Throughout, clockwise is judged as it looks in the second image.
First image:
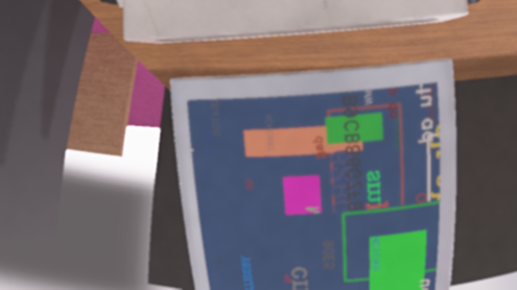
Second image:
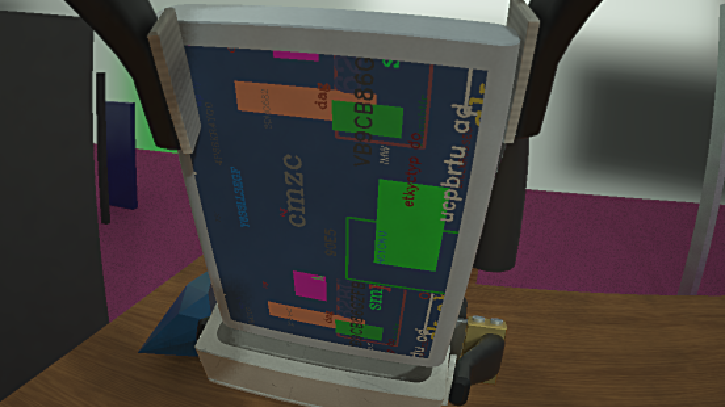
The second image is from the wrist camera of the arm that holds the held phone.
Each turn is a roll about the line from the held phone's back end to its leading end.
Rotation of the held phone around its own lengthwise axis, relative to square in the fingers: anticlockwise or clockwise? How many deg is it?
13.3° clockwise
